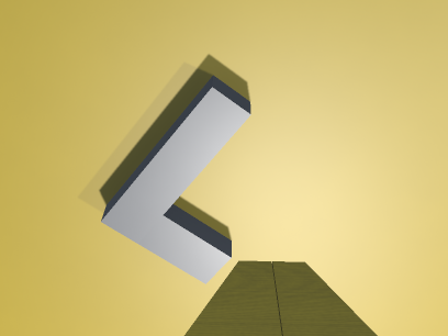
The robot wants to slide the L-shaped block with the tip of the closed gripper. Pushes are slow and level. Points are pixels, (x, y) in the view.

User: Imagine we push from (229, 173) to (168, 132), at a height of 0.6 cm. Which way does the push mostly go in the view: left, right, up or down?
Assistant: left

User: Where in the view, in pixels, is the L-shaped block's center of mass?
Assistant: (178, 189)

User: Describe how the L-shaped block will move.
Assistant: It slides, and turns counterclockwise by about 30° (seen from above).
